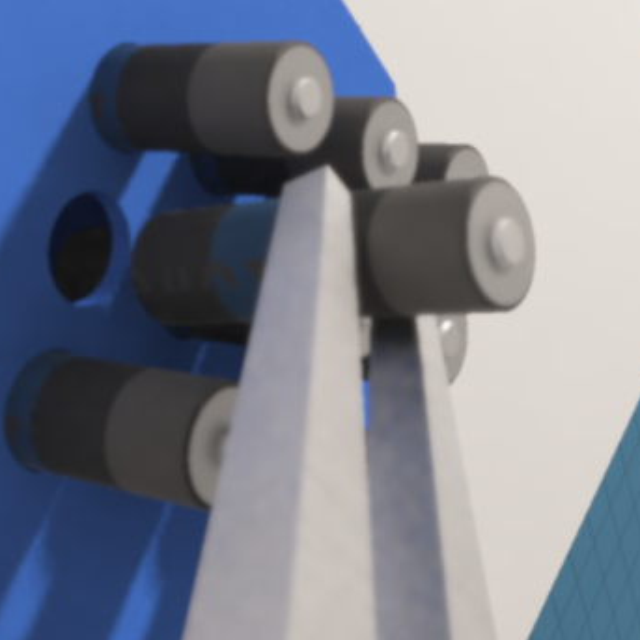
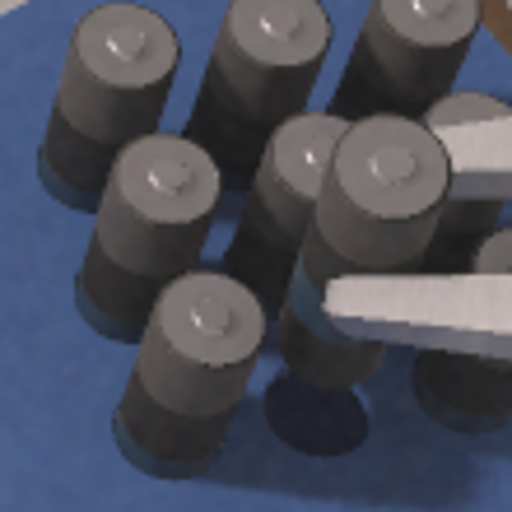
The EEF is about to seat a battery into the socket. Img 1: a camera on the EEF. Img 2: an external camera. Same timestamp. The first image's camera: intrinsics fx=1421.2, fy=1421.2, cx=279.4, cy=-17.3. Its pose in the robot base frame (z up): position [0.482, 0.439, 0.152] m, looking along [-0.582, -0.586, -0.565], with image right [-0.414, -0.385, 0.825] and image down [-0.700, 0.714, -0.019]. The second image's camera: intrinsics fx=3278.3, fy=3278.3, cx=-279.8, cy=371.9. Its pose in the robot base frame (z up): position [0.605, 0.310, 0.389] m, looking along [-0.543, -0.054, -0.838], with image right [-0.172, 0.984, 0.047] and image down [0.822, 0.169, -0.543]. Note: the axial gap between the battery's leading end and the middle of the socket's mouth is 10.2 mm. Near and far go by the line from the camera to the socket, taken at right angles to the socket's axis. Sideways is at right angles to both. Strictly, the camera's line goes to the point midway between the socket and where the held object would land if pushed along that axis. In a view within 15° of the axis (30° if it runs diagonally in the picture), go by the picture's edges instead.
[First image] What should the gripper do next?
Swing the battery's rear end 7 degrees toward the bottom of the picture and 4 degrees further from the camera, pivoting on its tip. Shift the battery 1.5 mm toward the top of the picture and 4.4 mm nearer to the camera. Then slide it straight in.
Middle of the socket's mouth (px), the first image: (90, 248)
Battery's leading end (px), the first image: (169, 267)
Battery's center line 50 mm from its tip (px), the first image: (502, 243)
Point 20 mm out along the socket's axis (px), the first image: (206, 259)
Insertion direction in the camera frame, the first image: [-0.78, 0.05, 0.62]
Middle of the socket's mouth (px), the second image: (318, 407)
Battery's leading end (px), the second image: (330, 339)
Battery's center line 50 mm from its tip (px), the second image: (391, 167)
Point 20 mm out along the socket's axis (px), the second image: (353, 332)
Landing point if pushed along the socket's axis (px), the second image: (313, 376)
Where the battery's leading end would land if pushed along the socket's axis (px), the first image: (112, 261)
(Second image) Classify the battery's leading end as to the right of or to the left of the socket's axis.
Left
